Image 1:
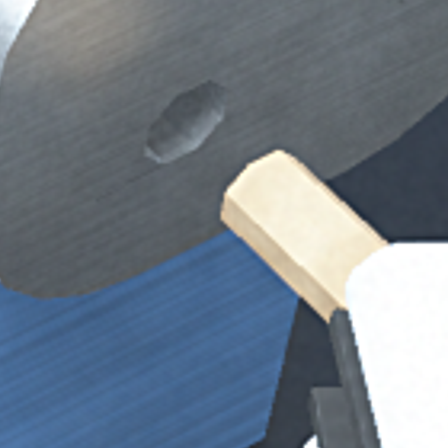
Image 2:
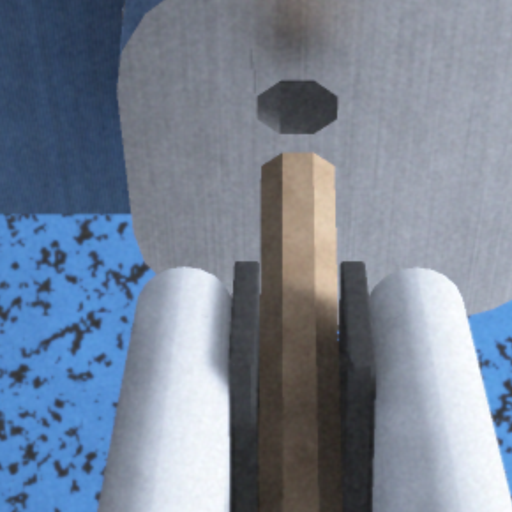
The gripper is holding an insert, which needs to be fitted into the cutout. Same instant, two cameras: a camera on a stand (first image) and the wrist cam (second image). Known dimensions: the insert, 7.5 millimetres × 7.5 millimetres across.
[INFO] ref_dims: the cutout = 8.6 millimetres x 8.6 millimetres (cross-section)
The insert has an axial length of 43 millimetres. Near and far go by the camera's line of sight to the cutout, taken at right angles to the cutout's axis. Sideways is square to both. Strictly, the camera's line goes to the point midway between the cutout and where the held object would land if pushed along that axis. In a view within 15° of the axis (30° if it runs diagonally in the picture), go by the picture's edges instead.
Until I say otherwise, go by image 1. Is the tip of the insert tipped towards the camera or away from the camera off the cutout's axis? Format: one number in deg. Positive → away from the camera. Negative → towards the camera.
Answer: 0
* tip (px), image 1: [257, 187]
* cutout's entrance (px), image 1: [186, 122]
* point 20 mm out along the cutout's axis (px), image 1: [345, 274]
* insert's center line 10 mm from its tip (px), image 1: [339, 265]
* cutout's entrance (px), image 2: [297, 108]
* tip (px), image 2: [297, 175]
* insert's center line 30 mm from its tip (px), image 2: [299, 428]
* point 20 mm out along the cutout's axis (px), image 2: [297, 260]
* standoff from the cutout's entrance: 9.0 mm
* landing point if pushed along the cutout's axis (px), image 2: [297, 109]
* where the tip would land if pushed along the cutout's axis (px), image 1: [188, 121]
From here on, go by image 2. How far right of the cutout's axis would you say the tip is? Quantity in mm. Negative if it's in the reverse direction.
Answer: 0.0
